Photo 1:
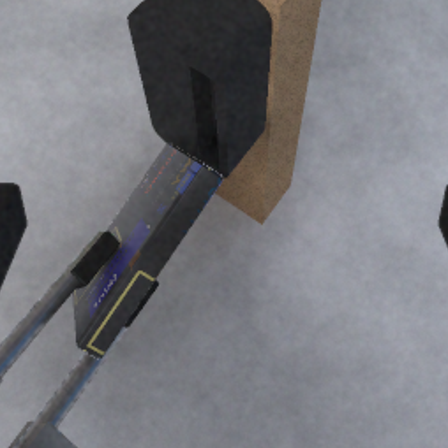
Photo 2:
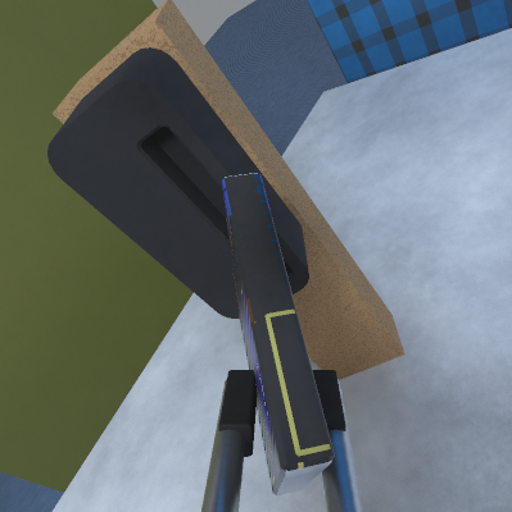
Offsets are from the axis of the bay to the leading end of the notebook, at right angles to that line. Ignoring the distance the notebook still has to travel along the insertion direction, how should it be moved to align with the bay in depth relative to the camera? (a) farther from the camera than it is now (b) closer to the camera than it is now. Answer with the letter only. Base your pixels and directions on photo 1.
b

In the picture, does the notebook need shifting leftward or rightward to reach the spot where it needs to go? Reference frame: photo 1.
It needs shifting leftward.

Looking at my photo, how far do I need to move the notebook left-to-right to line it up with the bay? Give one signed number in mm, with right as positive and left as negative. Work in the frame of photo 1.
-6.1 mm

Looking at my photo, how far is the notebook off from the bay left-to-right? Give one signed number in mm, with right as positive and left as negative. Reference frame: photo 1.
+6.1 mm

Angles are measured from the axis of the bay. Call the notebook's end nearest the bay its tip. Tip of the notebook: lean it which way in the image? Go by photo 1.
Right

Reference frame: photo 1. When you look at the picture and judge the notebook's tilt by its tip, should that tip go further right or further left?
The tip should go further right.

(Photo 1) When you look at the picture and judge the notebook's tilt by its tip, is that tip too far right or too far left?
The tip is too far left.

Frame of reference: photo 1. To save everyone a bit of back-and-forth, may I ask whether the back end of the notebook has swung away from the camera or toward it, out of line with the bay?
Away

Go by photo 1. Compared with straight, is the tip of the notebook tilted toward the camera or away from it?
The tip is tilted 18.1° toward the camera.

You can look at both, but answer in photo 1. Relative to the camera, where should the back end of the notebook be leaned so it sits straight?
Toward the camera
